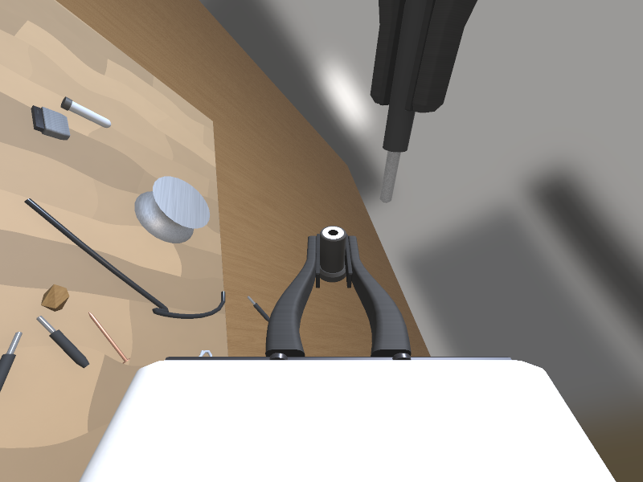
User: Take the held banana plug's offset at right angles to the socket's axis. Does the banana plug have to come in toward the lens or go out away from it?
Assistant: out
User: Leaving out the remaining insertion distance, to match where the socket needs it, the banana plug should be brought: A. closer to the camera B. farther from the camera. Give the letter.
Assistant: B
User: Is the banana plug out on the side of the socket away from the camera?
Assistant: No
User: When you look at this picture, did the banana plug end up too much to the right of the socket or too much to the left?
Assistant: right
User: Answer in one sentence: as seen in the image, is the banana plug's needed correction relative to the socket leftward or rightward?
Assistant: Its needed correction is leftward.
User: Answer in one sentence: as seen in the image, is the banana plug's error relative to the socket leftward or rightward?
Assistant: Its error is rightward.
